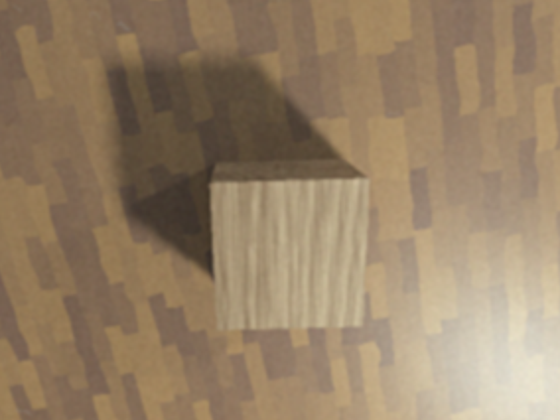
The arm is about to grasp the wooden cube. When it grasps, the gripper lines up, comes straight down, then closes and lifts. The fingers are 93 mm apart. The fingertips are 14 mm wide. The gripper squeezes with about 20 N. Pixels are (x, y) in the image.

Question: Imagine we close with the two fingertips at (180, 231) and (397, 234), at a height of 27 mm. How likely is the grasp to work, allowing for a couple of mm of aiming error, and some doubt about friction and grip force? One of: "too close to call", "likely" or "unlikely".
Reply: likely
